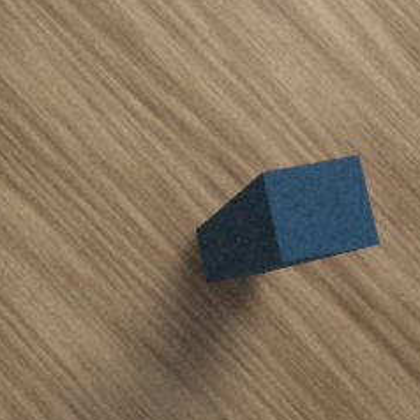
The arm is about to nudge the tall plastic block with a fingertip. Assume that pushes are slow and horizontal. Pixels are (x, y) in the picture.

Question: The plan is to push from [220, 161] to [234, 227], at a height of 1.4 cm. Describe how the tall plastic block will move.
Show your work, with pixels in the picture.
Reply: In the picture, it goes mostly down.
The center of mass is at [263, 235]. Projected to the push's height, it's at [238, 247].
The push's line passes through the center of mass.
Pushing down, through the center of mass, slides it with almost no turn.
Answer: It slides along with almost no turn.
